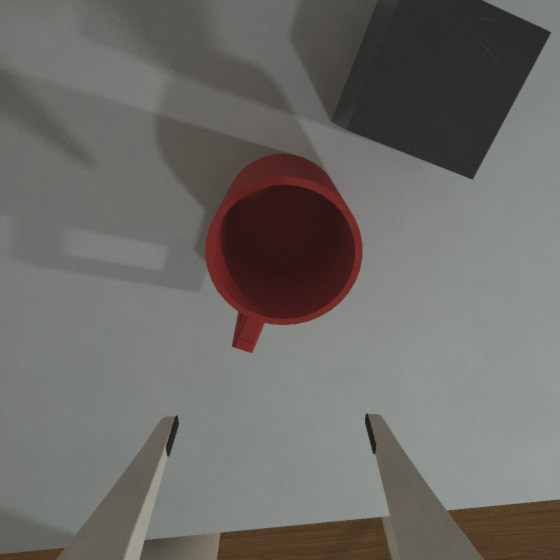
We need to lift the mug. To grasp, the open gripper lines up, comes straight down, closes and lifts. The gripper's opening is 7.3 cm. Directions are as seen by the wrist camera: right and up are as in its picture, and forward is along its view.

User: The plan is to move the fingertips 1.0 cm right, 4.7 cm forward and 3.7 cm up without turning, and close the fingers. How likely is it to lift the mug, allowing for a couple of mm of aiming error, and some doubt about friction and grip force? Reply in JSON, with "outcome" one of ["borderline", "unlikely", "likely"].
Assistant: {"outcome": "unlikely"}

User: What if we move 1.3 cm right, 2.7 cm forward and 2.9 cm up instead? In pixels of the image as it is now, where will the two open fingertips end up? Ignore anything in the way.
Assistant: (221, 337) and (382, 335)

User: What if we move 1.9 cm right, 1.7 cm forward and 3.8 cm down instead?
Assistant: (231, 495) and (401, 493)

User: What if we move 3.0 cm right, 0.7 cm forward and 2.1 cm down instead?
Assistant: (256, 466) and (435, 464)

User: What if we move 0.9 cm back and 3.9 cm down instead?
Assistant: (173, 532) and (369, 530)
